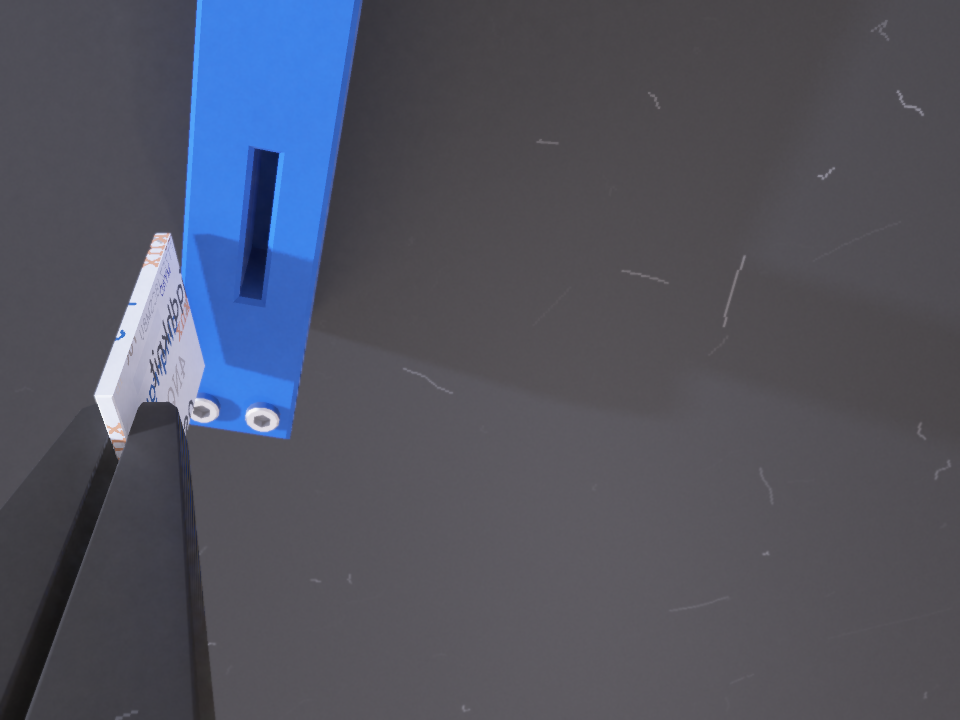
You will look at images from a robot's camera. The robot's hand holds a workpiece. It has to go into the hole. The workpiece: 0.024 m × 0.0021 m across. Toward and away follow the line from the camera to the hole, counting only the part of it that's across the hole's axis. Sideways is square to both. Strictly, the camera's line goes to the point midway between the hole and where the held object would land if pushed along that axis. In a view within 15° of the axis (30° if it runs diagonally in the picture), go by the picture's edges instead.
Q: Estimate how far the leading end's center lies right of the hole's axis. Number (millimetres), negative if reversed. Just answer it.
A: -7.2
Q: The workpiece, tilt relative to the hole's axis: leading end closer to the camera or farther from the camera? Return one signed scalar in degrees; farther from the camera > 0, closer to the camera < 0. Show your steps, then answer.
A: If it were straight, the workpiece would be seen about 41° from end-on
It's seen about 41° from end-on
Its tail end leans 41 - 41 = 0°
Answer: 0
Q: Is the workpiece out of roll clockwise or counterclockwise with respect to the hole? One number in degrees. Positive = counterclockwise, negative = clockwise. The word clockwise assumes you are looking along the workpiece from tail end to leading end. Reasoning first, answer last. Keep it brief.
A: Across its leading end, its midline runs from [174, 302] to [188, 302]
Matched to the hole, that would run from [174, 300] to [189, 303]
So it's rolled about 14° counterclockwise
Answer: 14
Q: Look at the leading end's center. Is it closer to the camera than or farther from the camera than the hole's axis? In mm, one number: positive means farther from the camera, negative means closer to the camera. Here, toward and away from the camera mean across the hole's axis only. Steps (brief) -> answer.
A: Leading end at [181, 302], hole at [257, 231]
Gap along the axis ≈ 2.0 mm
Pushed straight in, it lands at [184, 293]
Its miss has a component of 80.2 px farther from the camera
Scale that way ≈ 5.57 px/mm
Offset = 80.2 / 5.57 = 14.4 mm
Answer: 14.4
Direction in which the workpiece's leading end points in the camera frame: [0.00, -0.66, 0.75]
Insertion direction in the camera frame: [0.00, -0.67, 0.75]
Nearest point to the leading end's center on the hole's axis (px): [255, 239]
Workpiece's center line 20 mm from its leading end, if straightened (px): [150, 399]
